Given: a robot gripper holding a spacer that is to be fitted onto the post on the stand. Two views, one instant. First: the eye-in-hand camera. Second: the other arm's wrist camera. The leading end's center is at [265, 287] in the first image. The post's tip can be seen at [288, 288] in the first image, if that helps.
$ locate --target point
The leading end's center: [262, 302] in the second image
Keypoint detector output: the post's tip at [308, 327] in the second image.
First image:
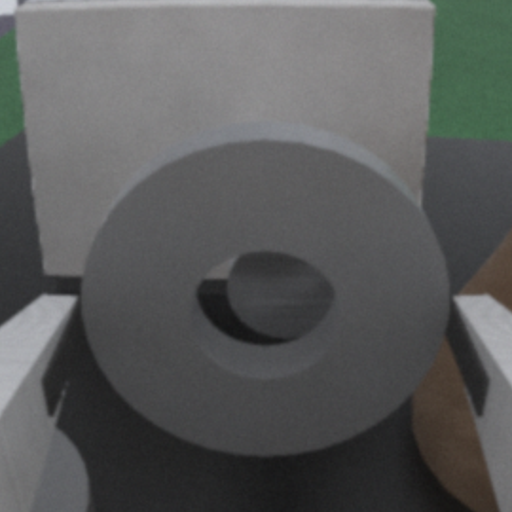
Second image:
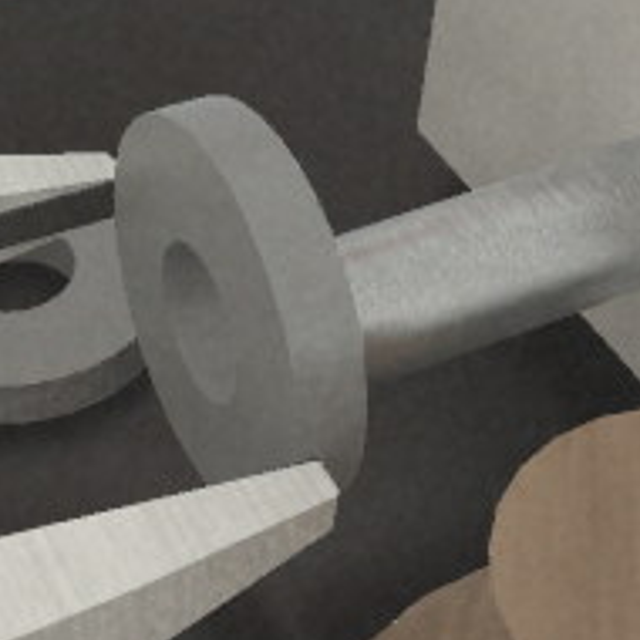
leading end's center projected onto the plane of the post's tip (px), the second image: [296, 291]
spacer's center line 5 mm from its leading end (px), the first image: [265, 302]

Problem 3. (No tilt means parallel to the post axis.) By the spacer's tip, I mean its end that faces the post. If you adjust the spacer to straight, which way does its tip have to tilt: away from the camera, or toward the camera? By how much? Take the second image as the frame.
Toward the camera, 2 degrees

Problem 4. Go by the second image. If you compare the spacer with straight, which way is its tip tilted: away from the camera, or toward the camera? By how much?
Away from the camera, 2 degrees
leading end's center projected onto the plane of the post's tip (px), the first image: [265, 272]
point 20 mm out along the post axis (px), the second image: [178, 371]
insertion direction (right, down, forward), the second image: [0.92, -0.32, 0.22]
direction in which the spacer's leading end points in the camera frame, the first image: [0.00, -0.32, 0.95]
